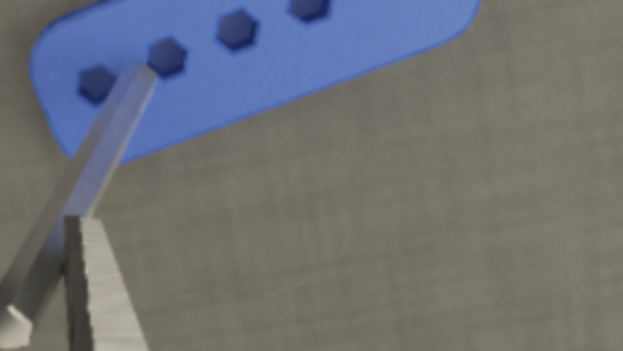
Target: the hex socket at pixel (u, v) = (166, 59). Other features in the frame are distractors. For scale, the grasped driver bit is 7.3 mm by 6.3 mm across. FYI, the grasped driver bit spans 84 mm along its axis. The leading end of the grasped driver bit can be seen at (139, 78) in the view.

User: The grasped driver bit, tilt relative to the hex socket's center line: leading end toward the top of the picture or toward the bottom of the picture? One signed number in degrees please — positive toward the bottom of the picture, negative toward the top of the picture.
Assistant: -11
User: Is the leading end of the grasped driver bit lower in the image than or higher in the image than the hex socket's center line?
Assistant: Lower
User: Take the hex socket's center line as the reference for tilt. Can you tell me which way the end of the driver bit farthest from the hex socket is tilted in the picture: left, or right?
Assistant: Left
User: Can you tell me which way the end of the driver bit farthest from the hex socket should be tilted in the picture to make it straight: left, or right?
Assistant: Right
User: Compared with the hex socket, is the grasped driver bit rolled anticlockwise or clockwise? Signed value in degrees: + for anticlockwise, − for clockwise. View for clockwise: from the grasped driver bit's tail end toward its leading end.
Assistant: -3
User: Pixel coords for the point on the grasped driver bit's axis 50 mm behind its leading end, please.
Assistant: (73, 201)
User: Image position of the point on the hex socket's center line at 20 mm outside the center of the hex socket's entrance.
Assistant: (168, 80)
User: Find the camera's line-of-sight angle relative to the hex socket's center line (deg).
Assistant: 11°
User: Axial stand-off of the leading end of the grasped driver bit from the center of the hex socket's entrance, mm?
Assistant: Unclear when looking along the axis: probably 0 to 12 mm. A look from the side would help.
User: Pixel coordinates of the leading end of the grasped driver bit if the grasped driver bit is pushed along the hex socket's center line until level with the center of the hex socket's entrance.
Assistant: (139, 76)
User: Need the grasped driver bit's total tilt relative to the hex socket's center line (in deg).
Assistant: 16°
